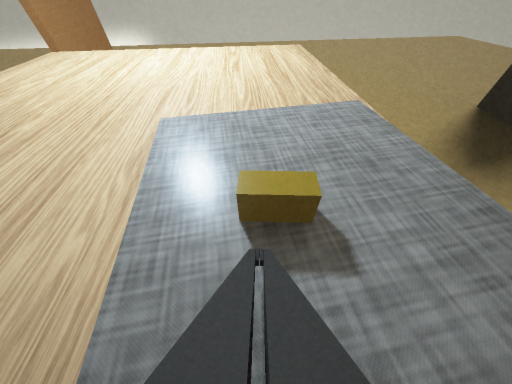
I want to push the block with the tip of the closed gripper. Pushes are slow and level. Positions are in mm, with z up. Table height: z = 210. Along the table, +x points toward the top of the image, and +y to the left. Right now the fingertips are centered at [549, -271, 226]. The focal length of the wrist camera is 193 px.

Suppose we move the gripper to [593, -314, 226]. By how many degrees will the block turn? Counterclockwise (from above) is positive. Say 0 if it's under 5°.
18

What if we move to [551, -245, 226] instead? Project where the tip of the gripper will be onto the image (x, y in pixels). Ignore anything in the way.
[220, 249]

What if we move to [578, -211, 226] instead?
[181, 216]

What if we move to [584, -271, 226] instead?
[258, 210]

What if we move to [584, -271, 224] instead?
[258, 211]
